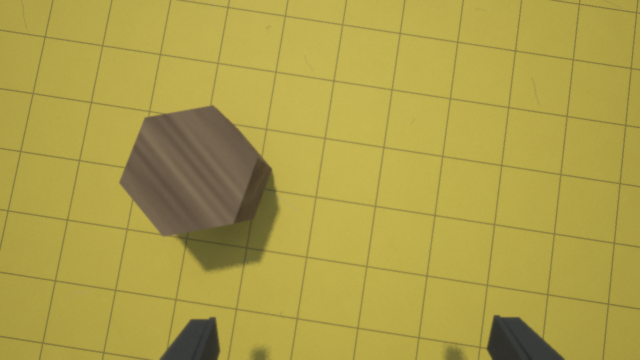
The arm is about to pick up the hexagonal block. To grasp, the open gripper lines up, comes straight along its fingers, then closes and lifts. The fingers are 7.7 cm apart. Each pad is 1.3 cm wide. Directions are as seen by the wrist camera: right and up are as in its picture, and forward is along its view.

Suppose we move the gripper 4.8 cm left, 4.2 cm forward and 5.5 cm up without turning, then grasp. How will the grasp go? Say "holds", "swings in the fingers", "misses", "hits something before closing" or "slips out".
holds

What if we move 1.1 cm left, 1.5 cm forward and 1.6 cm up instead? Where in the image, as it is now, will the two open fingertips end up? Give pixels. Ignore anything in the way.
[196, 266] and [432, 264]

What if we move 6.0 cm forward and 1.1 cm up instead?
[255, 252] and [427, 251]
